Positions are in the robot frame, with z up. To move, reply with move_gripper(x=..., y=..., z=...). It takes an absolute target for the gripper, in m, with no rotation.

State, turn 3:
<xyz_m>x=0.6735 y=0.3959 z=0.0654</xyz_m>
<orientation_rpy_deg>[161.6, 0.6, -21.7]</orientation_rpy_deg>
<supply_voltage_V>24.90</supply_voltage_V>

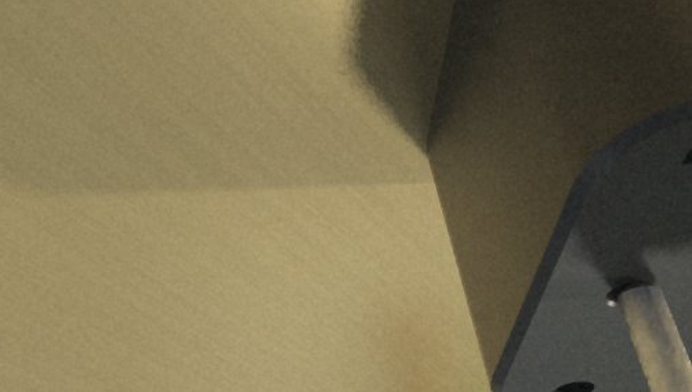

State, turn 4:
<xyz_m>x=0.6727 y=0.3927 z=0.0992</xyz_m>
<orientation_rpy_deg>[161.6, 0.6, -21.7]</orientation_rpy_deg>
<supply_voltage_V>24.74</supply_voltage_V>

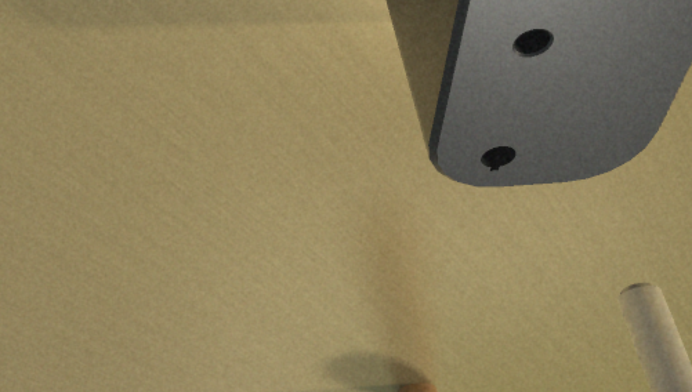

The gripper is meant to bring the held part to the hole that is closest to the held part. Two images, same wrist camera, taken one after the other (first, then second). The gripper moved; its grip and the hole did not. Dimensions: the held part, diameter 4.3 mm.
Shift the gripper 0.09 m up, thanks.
move_gripper(x=0.6727, y=0.3927, z=0.1892)
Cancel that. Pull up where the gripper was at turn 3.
x=0.6735 y=0.3959 z=0.0654
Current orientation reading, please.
[161.6, 0.6, -21.7]
